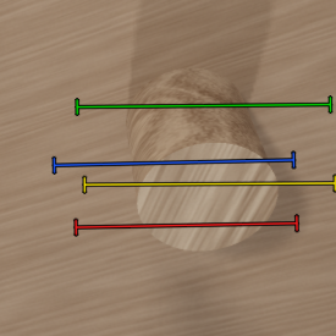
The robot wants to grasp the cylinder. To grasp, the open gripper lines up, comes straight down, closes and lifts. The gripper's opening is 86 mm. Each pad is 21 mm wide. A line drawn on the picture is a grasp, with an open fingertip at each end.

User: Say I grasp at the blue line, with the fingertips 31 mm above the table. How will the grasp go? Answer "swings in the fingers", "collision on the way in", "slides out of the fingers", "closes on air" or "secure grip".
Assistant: secure grip
